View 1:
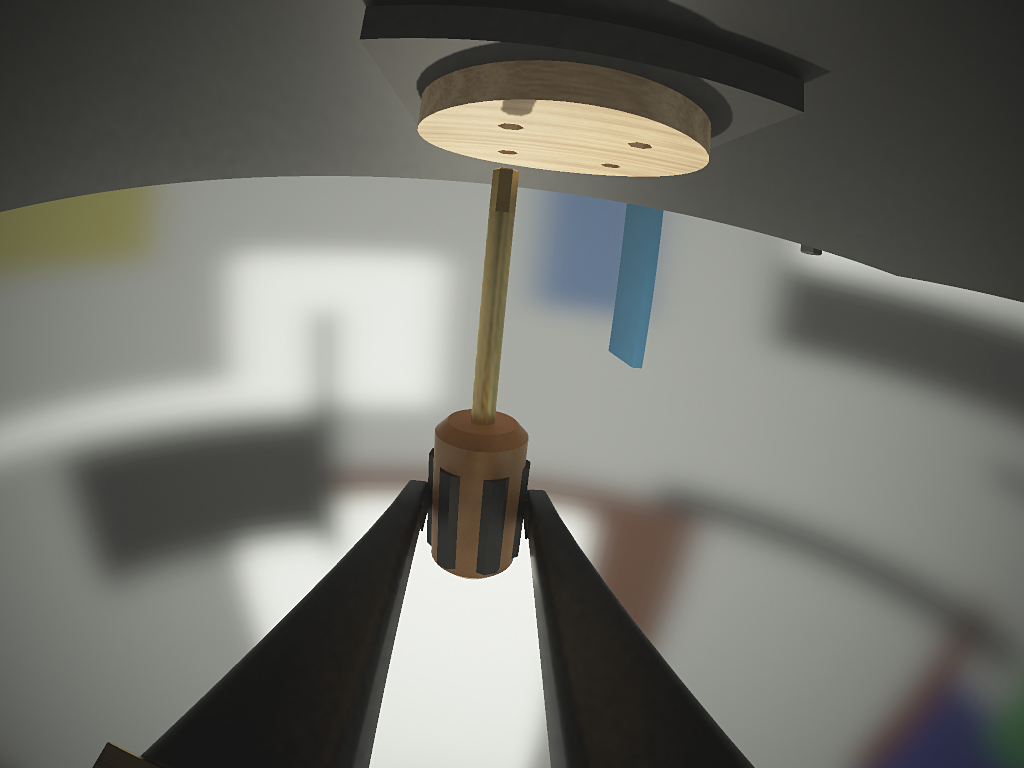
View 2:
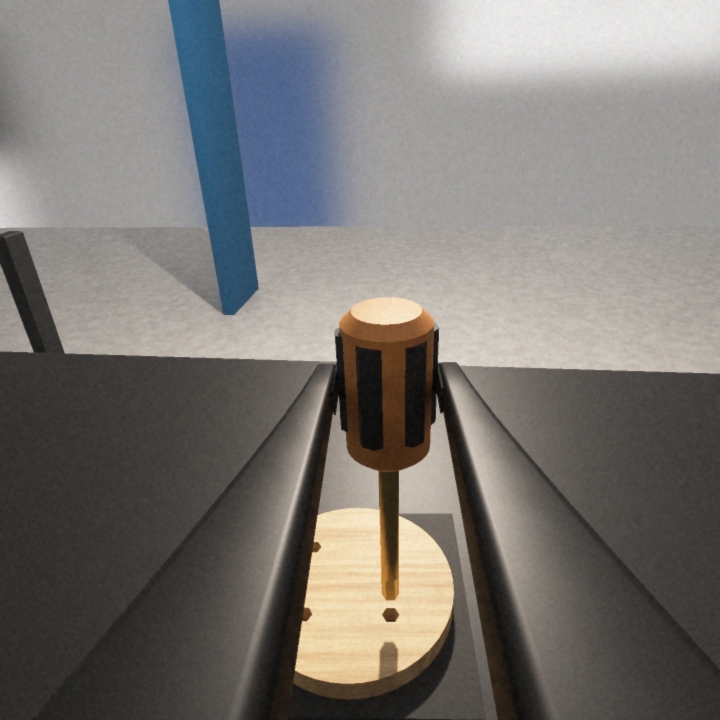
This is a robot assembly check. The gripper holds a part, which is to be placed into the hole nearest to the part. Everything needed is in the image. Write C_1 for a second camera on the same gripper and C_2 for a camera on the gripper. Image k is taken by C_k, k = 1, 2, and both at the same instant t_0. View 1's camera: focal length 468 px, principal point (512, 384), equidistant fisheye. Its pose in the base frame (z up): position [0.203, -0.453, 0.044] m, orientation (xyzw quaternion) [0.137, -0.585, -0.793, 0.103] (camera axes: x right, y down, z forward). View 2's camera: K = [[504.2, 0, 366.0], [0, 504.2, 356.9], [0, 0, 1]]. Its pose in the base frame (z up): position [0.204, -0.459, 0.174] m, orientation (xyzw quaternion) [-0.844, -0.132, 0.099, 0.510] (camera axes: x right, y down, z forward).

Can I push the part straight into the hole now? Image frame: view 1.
Yes. It's lined up and straight, so slide it straight in.
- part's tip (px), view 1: (506, 169)
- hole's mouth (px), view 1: (510, 126)
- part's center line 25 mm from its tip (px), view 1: (495, 278)
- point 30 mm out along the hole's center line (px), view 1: (497, 255)
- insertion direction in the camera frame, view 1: [0.10, -0.96, -0.28]
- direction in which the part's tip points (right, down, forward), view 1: [0.10, -0.96, -0.28]
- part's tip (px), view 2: (390, 594)
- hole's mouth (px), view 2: (390, 614)
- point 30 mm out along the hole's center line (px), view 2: (389, 552)
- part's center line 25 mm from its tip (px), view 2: (389, 540)
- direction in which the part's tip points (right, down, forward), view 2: [0.03, 0.89, 0.46]
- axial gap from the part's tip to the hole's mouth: 10 mm
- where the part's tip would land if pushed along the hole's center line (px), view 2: (390, 614)
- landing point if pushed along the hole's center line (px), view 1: (510, 126)

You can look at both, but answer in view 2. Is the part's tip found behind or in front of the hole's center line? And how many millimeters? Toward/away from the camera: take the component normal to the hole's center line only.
0 mm
